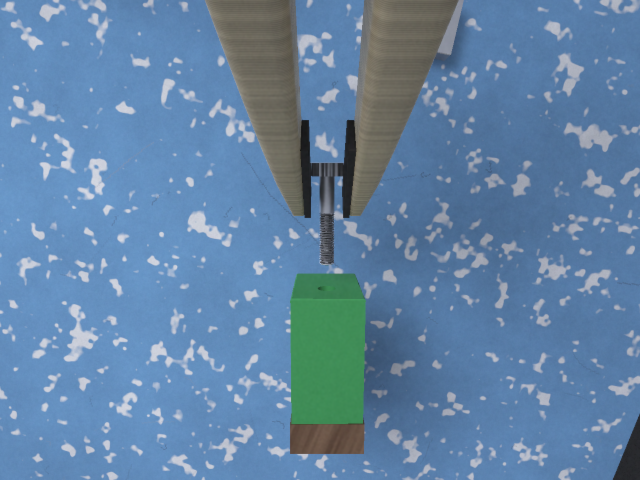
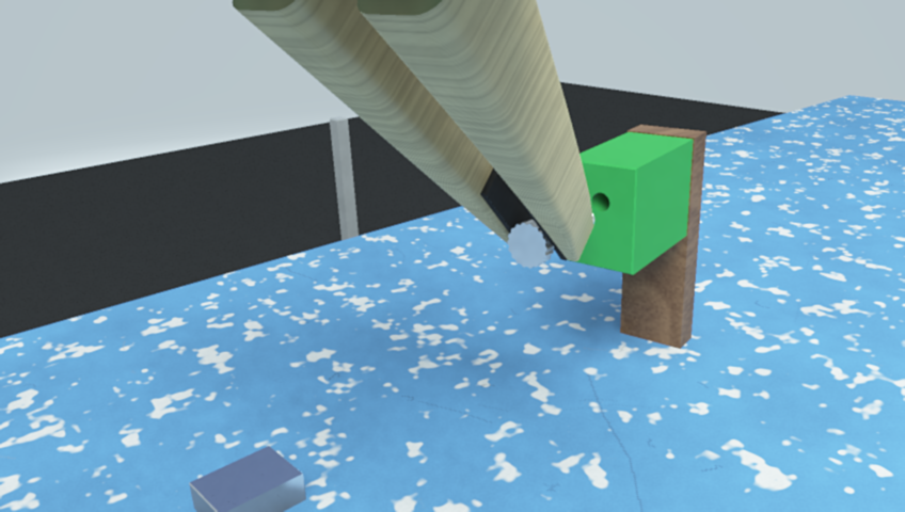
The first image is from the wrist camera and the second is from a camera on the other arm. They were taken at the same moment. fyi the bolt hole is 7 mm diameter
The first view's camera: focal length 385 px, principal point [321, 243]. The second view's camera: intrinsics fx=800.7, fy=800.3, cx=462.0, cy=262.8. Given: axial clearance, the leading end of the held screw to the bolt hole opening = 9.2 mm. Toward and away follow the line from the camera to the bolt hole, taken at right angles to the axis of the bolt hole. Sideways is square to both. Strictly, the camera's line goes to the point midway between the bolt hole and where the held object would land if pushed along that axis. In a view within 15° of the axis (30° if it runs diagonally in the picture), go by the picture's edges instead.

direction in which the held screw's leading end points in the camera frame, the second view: [0.60, -0.26, 0.76]
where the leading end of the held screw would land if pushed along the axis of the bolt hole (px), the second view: [600, 211]
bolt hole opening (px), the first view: [326, 288]
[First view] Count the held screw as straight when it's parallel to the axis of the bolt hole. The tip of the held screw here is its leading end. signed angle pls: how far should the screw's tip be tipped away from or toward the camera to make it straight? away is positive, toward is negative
-4°
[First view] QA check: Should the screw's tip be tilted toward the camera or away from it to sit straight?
The tip should be tilted 4° toward the camera.
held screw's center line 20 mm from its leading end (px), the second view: [558, 231]
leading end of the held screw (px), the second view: [587, 218]
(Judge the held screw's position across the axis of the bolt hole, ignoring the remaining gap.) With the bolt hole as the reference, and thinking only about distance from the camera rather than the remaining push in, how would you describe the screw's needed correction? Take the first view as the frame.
Closer to the camera
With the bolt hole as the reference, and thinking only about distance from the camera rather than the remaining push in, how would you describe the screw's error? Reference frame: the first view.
Further from the camera than the target
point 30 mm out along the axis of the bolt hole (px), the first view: [327, 211]
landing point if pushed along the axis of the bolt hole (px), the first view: [326, 286]
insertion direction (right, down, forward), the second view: [0.60, -0.32, 0.73]
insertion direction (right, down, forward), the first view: [0.00, 0.99, 0.16]
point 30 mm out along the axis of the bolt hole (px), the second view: [556, 226]
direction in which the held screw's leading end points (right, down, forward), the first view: [0.00, 0.97, 0.22]
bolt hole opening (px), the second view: [600, 202]
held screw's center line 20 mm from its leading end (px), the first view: [326, 213]
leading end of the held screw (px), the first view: [326, 263]
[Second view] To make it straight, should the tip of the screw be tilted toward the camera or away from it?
The tip should be tilted 2° toward the camera.
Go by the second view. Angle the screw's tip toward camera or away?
toward
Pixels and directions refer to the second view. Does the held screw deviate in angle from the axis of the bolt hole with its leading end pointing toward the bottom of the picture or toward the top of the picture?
down
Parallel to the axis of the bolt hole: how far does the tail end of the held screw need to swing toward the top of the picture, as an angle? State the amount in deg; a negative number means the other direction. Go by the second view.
-3
